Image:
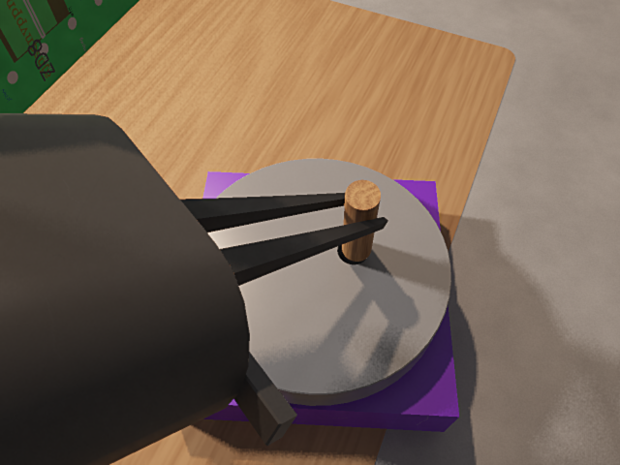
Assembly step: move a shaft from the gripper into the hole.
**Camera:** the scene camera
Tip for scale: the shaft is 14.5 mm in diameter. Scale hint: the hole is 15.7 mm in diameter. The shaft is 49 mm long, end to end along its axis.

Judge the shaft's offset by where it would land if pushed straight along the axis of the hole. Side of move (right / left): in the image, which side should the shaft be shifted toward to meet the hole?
Left

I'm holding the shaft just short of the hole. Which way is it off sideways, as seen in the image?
Right.

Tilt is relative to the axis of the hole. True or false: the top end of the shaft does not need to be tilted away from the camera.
False

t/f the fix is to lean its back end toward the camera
false
